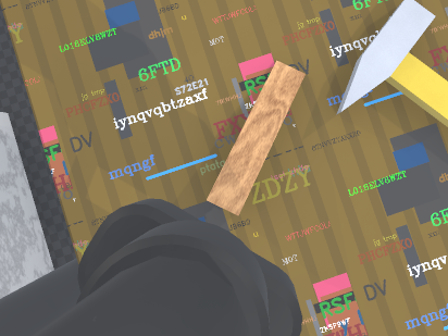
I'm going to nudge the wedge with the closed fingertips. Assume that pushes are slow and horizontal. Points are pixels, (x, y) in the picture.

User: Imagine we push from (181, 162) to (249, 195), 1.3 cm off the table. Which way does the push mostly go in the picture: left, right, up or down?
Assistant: right

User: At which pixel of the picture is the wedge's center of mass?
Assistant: (249, 154)

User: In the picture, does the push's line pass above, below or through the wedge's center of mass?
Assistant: Below it

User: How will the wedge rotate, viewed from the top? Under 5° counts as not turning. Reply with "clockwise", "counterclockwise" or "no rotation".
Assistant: counterclockwise
